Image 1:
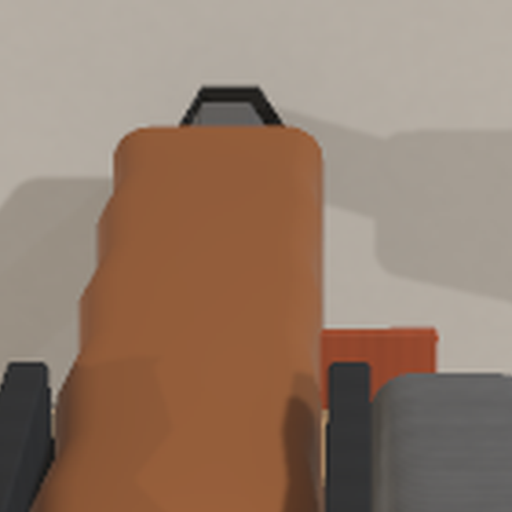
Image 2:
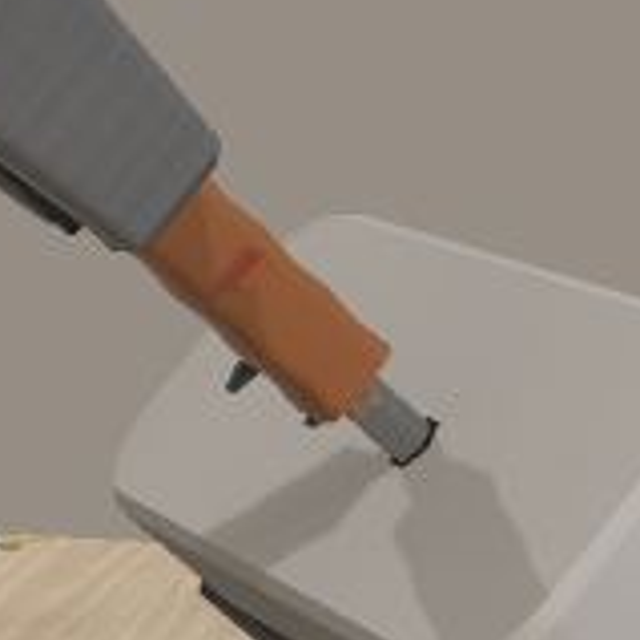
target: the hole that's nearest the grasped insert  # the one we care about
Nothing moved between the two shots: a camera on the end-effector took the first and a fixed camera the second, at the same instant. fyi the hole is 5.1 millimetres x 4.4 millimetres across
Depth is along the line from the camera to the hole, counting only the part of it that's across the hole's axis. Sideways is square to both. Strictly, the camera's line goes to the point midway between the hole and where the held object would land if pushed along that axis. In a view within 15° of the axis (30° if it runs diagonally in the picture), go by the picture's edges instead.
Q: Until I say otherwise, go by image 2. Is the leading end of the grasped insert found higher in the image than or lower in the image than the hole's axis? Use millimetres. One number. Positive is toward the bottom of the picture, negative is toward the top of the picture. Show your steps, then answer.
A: Leading end at [411, 441], hole at [414, 442]
Gap along the axis ≈ 0.2 mm
Pushed straight in, it lands at [412, 443]
Its miss has a component of 1.6 px toward the bottom of the picture
Scale that way ≈ 12.33 px/mm
Offset = 1.6 / 12.33 = 0.1 mm
Answer: +0.1
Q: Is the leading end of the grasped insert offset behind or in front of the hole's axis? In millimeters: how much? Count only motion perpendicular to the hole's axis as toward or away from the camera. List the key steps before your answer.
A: Image 2: leading end at [411, 441], hole at [414, 442]
Image 1: leading end at [227, 135], hole at [231, 132]
Let g be the gap along the axis, d the offset away from image 2's camera, and s the offset downward in image 2
s ≈ 0.1 mm
In image 2 it looks 0.2 mm out along the axis: 0.92 g + 0.4 d = 0.2
In image 1 it looks -0.2 mm across the axis (right is positive): -1.0 d = -0.2
Solving: g = 0.1 mm, d = 0.2 mm
Answer: 0.2 mm behind
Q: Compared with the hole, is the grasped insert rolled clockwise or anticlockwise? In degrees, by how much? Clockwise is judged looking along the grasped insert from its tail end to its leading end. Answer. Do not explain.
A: 0°
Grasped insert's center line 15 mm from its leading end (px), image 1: [211, 279]
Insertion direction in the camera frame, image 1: [-0.01, -0.41, 0.91]
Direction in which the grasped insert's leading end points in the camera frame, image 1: [-0.02, -0.41, 0.91]
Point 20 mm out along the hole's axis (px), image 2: [239, 279]
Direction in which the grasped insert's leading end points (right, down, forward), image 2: [0.62, 0.53, 0.58]
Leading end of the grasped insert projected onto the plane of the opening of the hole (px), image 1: [227, 134]
